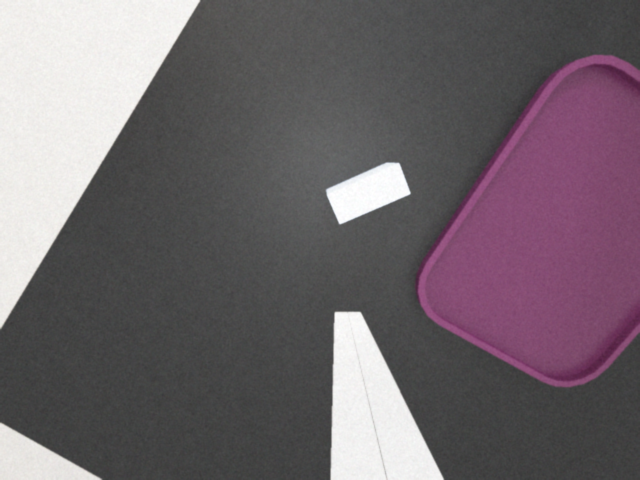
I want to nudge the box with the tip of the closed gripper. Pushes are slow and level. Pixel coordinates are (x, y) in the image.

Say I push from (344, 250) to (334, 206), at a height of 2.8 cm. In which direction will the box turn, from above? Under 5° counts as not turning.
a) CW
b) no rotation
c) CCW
a
